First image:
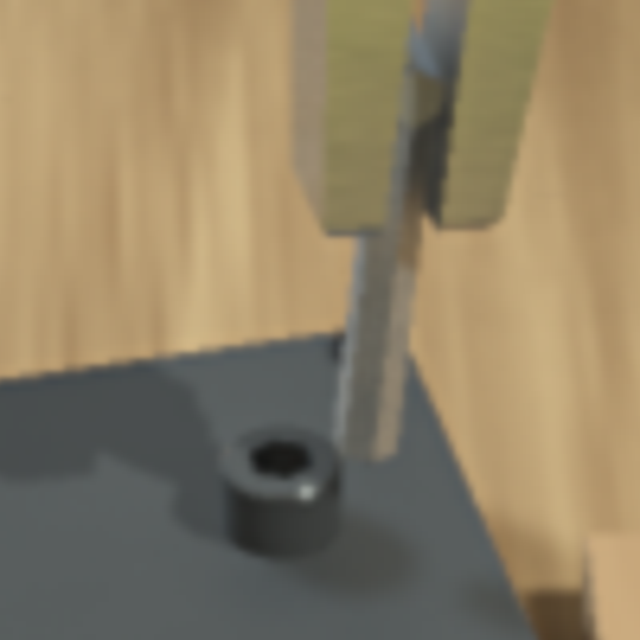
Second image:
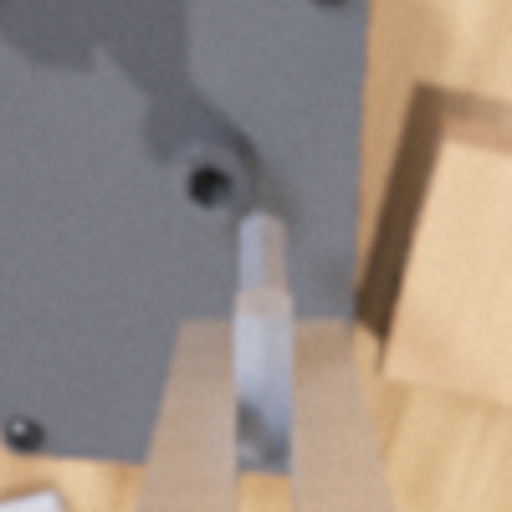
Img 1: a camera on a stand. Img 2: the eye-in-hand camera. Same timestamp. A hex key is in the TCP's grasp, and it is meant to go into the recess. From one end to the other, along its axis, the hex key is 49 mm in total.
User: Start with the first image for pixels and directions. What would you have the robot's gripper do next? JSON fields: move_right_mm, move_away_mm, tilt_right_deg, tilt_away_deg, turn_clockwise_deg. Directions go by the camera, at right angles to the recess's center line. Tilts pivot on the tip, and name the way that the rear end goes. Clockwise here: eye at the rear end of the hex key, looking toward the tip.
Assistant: {"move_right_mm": -9.0, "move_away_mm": 2.8, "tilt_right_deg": -6, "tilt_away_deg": -1, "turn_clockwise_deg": 1}
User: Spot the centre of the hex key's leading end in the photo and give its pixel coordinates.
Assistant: (364, 447)
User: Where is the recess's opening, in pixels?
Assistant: (280, 459)
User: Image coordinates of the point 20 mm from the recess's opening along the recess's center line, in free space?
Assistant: (278, 305)
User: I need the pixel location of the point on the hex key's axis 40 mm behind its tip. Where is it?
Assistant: (401, 129)
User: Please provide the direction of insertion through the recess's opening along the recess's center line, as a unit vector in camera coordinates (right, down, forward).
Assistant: [0.03, 0.88, 0.47]
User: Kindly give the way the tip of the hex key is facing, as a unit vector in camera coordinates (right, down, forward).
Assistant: [-0.07, 0.89, 0.44]
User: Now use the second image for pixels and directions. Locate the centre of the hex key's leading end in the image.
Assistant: (262, 231)
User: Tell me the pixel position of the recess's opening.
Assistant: (209, 187)
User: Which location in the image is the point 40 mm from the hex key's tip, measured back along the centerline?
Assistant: (264, 392)
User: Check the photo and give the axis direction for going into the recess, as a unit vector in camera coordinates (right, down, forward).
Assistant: [0.11, -0.52, 0.85]
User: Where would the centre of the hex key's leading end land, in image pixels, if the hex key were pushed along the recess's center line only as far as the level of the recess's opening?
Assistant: (264, 219)
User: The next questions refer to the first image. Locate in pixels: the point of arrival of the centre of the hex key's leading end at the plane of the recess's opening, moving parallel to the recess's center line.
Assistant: (364, 474)
